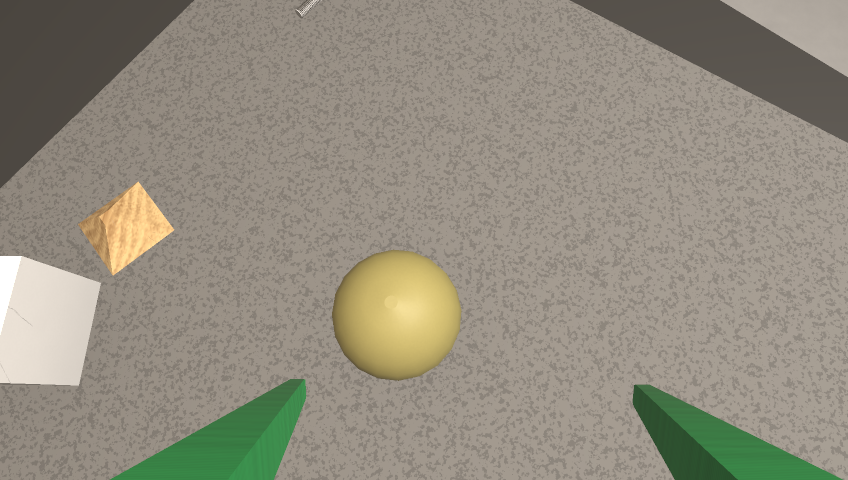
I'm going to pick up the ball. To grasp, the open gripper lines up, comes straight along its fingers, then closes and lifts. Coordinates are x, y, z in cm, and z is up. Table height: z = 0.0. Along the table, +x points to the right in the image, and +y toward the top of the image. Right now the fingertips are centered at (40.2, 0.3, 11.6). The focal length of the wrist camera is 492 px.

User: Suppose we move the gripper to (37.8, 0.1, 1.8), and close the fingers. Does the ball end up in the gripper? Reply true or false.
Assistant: false

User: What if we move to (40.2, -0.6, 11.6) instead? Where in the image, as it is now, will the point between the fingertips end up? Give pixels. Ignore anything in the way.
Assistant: (468, 430)

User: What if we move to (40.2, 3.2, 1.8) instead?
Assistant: (453, 326)
